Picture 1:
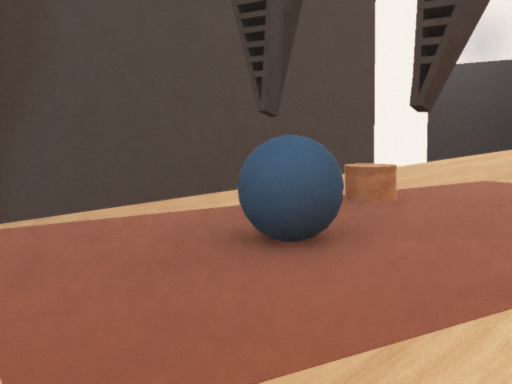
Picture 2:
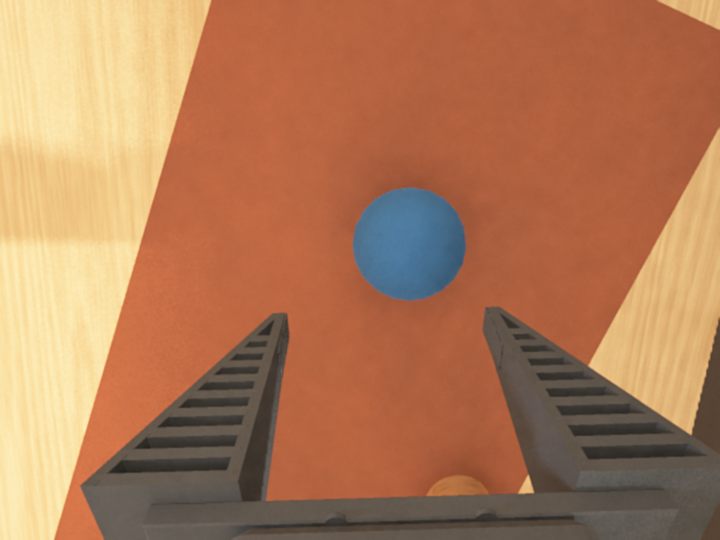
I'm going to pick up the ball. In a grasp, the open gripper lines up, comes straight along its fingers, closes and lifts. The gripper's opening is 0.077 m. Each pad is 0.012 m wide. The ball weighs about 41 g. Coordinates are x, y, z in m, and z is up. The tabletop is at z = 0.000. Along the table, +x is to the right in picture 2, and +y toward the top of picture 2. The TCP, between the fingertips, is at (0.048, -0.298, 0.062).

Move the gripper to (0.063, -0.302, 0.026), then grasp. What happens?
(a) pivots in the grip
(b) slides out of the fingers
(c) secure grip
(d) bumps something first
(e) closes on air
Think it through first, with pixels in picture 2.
Open fingertips: (329, 306) and (495, 301)
Their height above the table: 0.026 m
Way in: clear.
The fingers overlap it by 0.006 m from their tips.
They meet a corner or a slope.
That's too steep for friction to hold.
Answer: b

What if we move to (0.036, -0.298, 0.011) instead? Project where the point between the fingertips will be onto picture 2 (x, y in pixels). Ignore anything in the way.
(354, 285)

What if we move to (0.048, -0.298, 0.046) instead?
(383, 309)

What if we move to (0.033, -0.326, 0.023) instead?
(349, 348)

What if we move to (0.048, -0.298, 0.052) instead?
(384, 313)

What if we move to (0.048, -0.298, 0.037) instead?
(382, 302)

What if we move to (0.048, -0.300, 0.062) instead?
(386, 326)

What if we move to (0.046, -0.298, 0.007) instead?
(374, 283)

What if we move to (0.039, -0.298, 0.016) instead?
(362, 288)
